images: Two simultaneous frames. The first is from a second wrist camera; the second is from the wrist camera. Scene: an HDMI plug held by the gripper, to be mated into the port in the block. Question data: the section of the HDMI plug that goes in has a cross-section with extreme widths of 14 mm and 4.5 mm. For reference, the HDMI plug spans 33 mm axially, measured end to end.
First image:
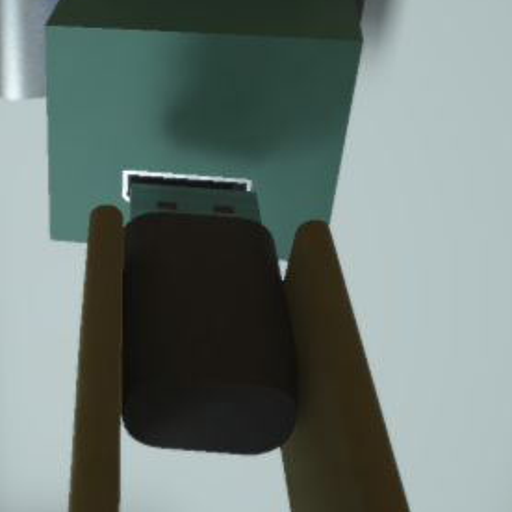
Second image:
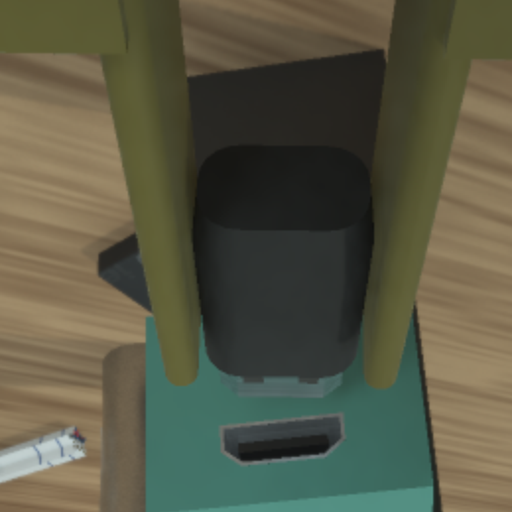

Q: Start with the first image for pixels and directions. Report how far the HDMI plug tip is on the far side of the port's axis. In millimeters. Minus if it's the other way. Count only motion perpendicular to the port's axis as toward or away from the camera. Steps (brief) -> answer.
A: The first image: tip at (190, 202), port at (185, 196)
The second image: tip at (280, 380), port at (282, 440)
Let g be the gap along the axis, d the offset away from the first image's camera, and s the offset to the right in the first image
s ≈ 0.7 mm
In the first image it looks 0.7 mm out along the axis: 0.5 g + 0.87 d - 0.01 s = 0.7
In the second image it looks 6.7 mm out along the axis: 0.48 g - 0.85 d - 0.2 s = 6.7
Solving: g = 7.8 mm, d = -3.7 mm
Answer: -3.7

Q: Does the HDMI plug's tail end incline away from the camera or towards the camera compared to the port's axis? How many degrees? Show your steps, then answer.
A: Tip at (190, 202)
30 mm back along its center line: (206, 389)
If it were straight, that would be at (165, 373)
The difference has a component of 11.6 px away from the camera
At about 8.52 px/mm, that's 11.6 / 8.52 = 1.4 mm
Its tail end leans asin(1.4 / 30) = 3° that way, so its tip points towards the camera
Answer: Away, 3°

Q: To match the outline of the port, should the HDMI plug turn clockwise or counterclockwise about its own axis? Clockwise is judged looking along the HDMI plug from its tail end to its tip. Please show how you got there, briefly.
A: Across its tip, its midline runs from (128, 198) to (252, 207)
Matched to the port, that would run from (128, 202) to (252, 203)
So it's rolled about 4° clockwise
Answer: Counterclockwise

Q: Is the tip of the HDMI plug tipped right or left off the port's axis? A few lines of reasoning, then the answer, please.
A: Tip at (190, 202)
30 mm back along its center line: (206, 389)
If it were straight, that would be at (165, 373)
The difference has a component of 43.6 px right
At about 11.41 px/mm, that's 43.6 / 11.41 = 3.8 mm
Its tail end leans asin(3.8 / 30) = 7° that way, so its tip points left
Answer: Left

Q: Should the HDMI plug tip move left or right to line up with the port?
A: Left
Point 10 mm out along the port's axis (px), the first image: (178, 239)
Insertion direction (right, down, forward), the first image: [0.20, -0.58, 0.79]
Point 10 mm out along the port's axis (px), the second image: (271, 398)
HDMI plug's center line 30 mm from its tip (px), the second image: (283, 213)
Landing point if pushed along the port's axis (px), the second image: (288, 413)
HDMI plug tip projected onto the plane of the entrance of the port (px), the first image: (195, 170)

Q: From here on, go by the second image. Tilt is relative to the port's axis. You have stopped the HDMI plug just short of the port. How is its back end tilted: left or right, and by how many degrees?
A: Right, 7°

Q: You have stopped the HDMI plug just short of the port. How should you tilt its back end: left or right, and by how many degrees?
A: Left, 7°
